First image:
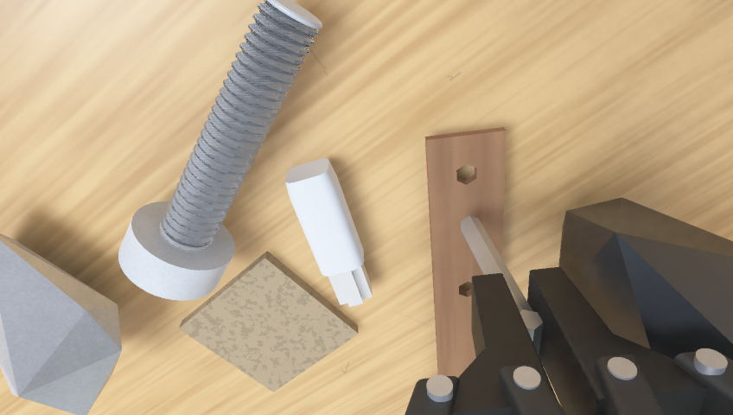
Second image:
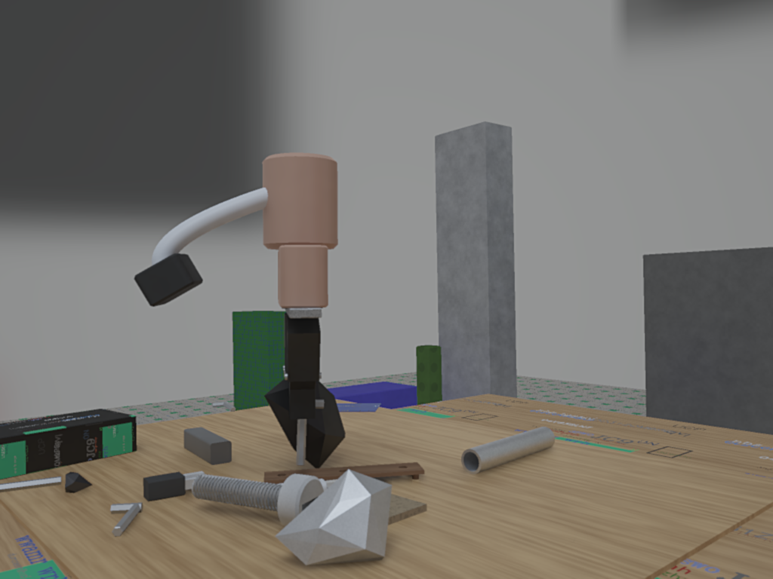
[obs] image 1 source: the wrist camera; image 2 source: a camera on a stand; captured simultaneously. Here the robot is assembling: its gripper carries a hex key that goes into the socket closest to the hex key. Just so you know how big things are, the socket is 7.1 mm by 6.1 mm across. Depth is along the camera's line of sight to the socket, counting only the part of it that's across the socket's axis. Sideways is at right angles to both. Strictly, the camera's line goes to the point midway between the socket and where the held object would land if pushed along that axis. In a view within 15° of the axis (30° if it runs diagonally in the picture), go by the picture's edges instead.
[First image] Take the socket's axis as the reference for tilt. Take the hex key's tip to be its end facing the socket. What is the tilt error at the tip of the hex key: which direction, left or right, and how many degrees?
Left, 2.6°

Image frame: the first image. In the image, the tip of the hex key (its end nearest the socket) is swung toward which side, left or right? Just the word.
left

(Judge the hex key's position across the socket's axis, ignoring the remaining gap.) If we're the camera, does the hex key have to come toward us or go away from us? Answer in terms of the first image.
toward us

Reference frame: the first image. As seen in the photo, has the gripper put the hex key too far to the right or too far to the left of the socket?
It has put it too far to the left.

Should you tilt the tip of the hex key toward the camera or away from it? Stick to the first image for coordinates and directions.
away

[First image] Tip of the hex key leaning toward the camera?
Yes
